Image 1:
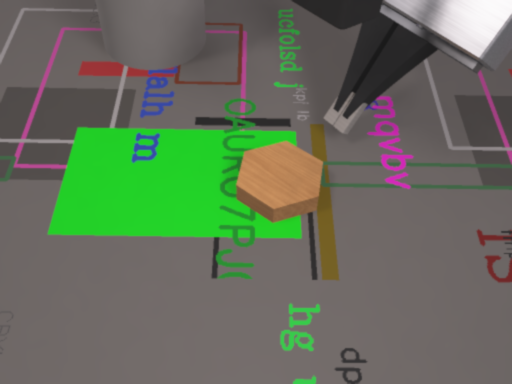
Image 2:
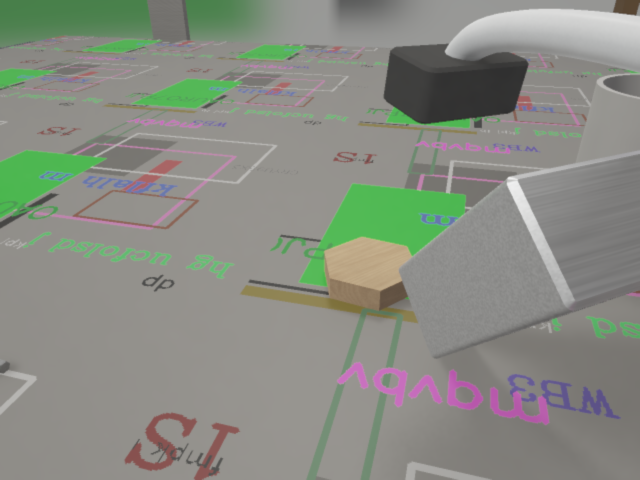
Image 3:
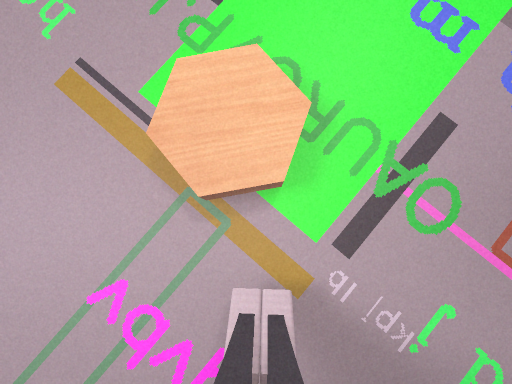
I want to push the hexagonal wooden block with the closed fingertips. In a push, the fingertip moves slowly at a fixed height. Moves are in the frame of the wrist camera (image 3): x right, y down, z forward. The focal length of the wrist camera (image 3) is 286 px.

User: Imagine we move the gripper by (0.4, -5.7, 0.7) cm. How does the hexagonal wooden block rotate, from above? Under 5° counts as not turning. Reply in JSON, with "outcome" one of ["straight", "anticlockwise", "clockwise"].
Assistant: {"outcome": "anticlockwise"}
